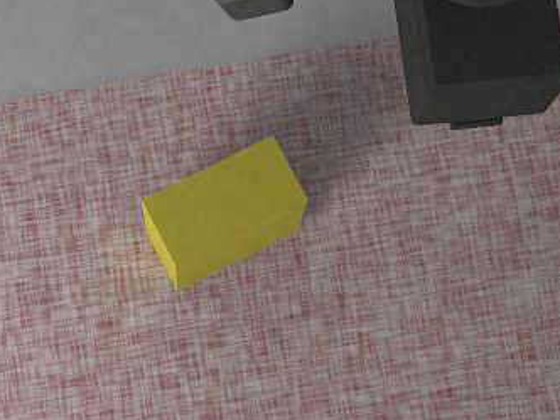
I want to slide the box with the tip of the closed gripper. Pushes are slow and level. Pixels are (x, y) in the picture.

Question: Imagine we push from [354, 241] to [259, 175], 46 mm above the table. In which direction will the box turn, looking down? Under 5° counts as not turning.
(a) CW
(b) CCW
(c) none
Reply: b
